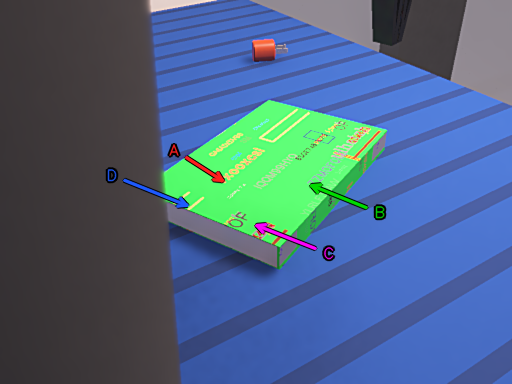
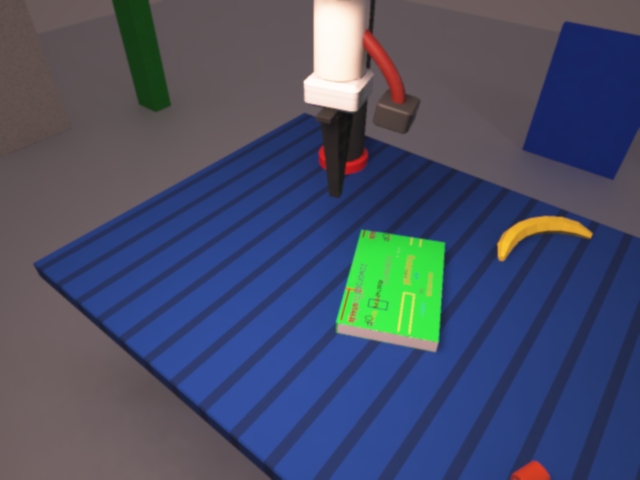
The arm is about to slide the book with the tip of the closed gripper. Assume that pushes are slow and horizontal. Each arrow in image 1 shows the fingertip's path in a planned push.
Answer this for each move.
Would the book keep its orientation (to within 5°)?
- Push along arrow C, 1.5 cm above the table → No
